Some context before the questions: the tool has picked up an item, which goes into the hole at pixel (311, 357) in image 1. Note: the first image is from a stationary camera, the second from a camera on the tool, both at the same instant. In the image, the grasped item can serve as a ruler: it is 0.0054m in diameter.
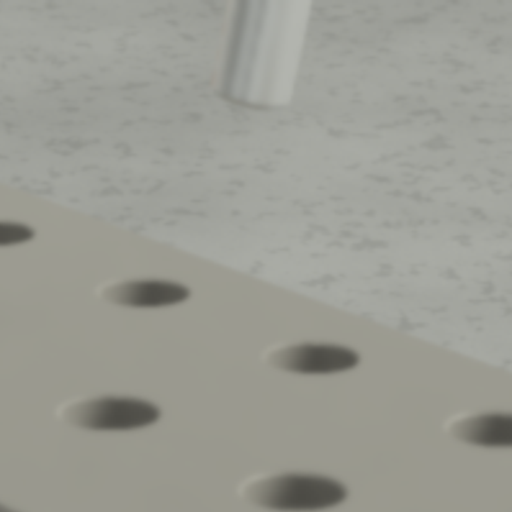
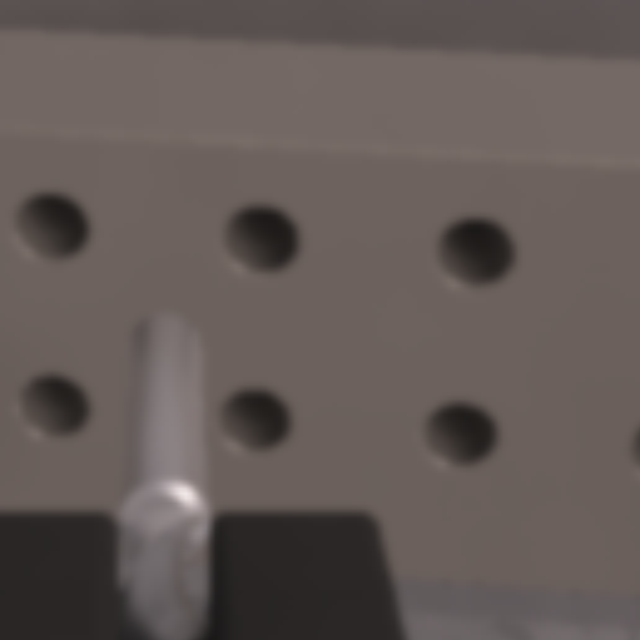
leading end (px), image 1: (248, 100)
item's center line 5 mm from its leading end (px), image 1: (263, 28)
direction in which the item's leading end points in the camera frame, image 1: [-0.23, 0.91, 0.35]
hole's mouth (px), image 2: (260, 240)
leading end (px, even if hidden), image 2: (163, 344)
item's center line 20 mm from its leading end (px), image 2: (163, 464)
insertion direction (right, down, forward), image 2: [0.11, -0.36, 0.93]
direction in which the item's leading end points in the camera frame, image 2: [0.00, -0.22, 0.98]
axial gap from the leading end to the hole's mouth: 16.7 mm
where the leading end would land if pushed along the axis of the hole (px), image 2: (184, 241)
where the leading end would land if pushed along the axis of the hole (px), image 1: (244, 334)

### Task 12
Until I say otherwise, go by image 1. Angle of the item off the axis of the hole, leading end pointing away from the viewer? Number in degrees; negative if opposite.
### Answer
-2

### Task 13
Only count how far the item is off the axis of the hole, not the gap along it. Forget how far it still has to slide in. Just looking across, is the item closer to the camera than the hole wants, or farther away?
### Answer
farther away

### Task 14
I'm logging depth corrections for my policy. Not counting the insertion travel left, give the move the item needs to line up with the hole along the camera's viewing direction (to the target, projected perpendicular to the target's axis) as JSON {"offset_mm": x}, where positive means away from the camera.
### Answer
{"offset_mm": -4.4}

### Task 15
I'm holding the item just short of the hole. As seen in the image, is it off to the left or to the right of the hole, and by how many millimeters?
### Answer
To the left, 4.6 mm
